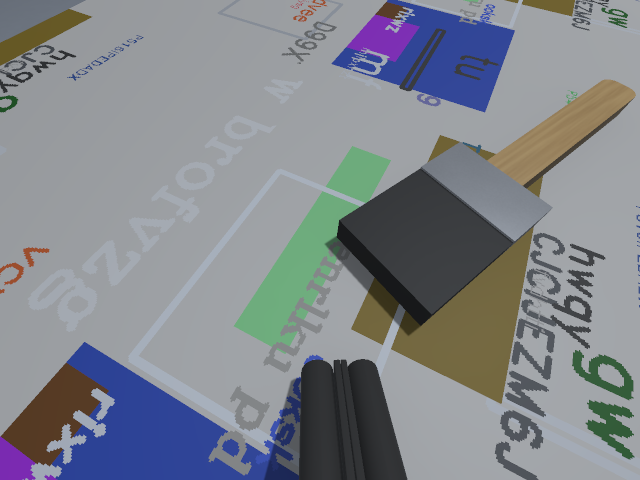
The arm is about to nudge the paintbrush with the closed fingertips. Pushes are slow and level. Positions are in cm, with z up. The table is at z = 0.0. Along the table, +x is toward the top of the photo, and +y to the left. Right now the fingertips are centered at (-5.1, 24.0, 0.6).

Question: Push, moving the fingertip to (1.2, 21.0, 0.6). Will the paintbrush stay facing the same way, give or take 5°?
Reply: No

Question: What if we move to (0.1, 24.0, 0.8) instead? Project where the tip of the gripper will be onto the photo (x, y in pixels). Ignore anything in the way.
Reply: (335, 230)
